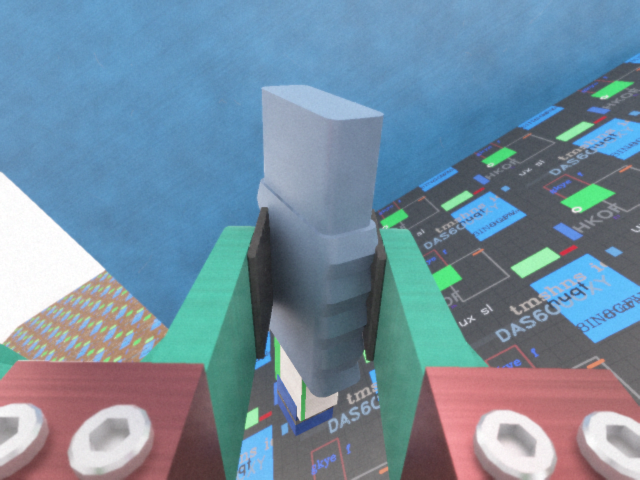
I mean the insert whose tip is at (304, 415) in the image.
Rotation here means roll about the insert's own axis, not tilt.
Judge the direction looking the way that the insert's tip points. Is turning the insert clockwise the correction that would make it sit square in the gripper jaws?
Yes
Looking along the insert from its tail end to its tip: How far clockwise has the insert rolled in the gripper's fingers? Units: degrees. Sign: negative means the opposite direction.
-29.9
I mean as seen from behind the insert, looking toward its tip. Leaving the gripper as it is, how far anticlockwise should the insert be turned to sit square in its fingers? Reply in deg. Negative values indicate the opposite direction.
-29.9
